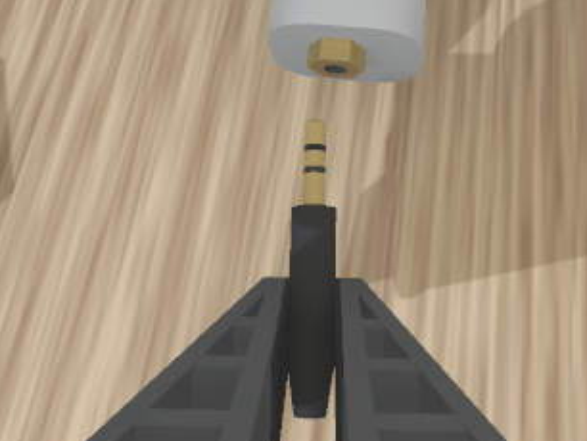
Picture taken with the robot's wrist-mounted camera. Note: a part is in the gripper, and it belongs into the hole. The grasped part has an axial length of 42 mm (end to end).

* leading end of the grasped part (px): (315, 121)
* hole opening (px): (335, 69)
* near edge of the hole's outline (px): (335, 65)
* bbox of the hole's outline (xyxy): [323, 65, 347, 73]
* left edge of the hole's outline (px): (323, 68)
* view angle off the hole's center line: 70.2 degrees
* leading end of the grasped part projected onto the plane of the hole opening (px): (322, 61)

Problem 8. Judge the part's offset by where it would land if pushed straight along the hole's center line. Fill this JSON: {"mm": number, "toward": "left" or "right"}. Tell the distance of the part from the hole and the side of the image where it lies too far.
{"mm": 2.4, "toward": "left"}

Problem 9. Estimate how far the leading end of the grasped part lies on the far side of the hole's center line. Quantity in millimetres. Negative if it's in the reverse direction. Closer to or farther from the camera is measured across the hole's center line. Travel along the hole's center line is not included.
-3.3

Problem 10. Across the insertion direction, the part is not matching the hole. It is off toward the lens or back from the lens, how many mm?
Toward the lens, 3.3 mm.

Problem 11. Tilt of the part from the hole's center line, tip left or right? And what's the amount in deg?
5.3 degrees left

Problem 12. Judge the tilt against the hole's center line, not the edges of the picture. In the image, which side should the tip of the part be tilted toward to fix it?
Right

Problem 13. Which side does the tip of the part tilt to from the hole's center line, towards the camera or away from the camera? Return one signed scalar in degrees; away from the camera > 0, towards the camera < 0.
0.3
